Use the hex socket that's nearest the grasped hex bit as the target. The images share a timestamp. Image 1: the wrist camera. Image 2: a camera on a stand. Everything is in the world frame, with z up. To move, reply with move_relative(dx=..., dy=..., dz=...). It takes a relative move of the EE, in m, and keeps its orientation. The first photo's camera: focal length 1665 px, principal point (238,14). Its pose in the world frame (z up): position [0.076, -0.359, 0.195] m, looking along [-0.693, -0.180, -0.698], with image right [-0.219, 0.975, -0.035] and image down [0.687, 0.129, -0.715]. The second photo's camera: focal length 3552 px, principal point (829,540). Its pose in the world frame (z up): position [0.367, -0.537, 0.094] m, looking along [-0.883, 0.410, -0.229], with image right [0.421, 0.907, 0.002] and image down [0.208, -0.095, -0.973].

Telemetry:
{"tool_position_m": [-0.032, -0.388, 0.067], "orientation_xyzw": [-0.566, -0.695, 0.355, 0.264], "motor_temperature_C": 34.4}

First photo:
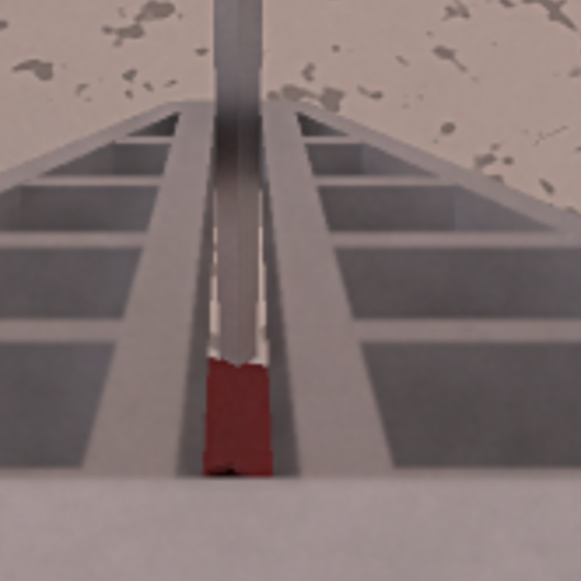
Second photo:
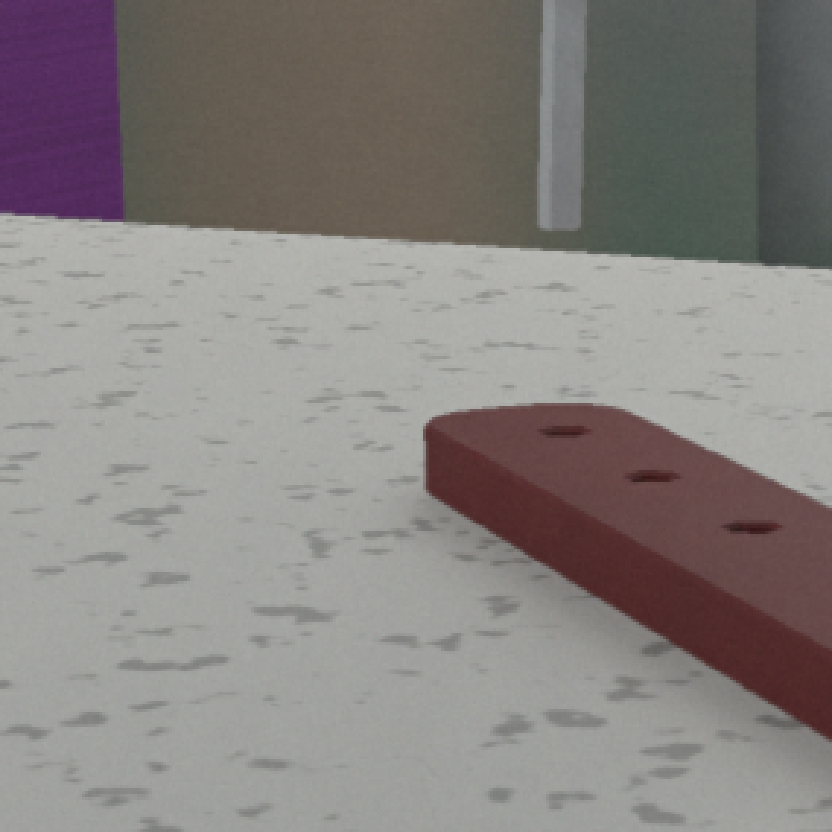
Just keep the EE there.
move_relative(dx=0.000, dy=0.000, dz=0.000)
